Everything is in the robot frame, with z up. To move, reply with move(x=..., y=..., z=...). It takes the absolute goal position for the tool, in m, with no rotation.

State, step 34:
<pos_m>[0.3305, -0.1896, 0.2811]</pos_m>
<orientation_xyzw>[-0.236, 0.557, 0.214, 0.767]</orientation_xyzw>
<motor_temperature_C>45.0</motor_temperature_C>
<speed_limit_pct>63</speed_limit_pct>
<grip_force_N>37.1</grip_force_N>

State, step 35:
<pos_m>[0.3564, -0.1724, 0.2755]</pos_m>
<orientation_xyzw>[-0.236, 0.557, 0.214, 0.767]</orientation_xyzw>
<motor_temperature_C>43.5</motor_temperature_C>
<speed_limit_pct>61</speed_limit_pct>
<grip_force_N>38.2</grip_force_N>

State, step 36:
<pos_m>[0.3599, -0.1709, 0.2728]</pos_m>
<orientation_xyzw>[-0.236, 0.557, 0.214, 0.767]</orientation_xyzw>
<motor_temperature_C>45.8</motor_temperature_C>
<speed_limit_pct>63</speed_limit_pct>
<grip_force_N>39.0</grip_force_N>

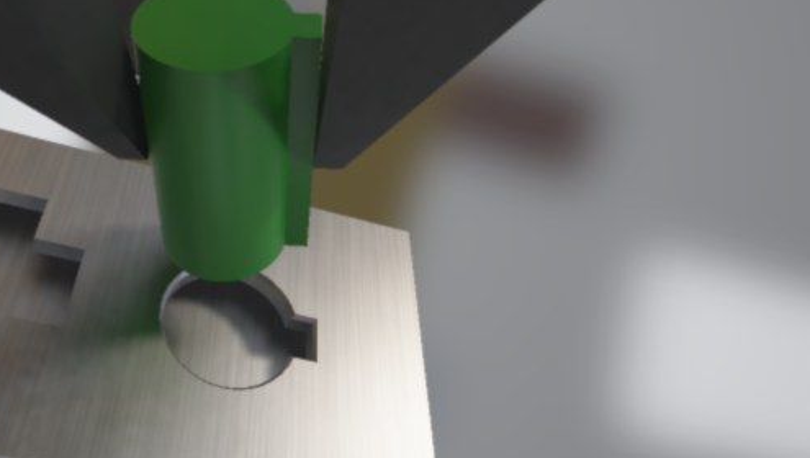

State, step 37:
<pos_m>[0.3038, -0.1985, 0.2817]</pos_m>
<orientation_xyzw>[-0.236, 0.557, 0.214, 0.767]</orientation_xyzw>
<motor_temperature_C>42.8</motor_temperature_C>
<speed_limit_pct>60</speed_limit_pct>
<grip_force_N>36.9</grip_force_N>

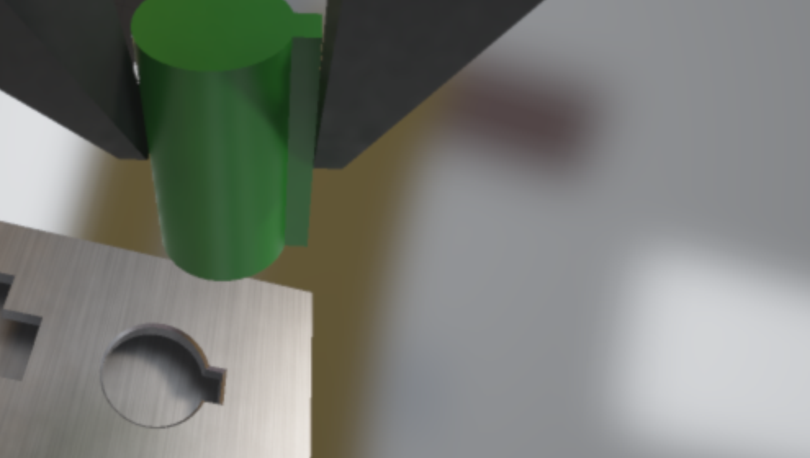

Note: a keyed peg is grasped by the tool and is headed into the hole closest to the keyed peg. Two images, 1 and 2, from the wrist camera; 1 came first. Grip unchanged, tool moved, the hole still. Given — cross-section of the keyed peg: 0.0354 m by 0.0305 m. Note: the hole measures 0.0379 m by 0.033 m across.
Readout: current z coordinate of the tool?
0.2817
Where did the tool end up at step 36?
[0.3599, -0.1709, 0.2728]
